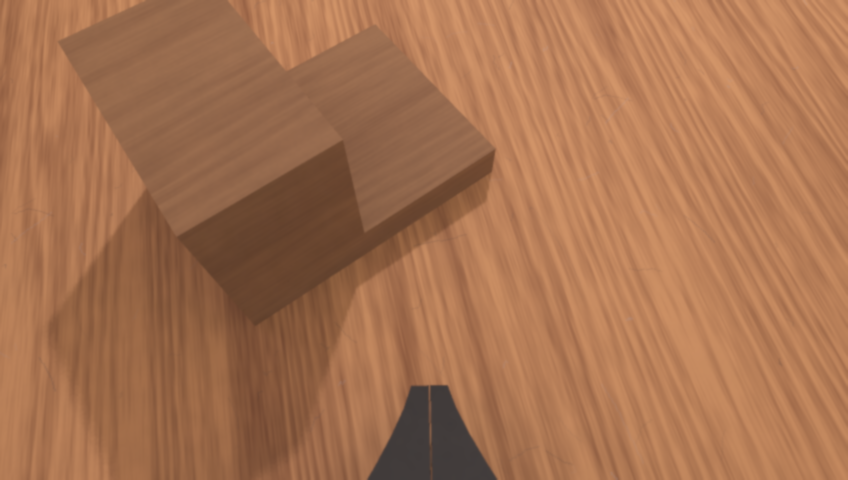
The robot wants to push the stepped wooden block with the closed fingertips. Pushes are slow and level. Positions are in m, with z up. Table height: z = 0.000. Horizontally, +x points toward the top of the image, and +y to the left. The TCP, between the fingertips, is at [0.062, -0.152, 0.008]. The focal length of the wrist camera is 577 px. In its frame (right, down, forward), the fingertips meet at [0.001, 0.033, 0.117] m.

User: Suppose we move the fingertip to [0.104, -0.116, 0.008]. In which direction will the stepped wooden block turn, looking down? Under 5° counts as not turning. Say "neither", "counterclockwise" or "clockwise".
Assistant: clockwise

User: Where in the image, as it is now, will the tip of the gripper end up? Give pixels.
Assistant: [275, 222]
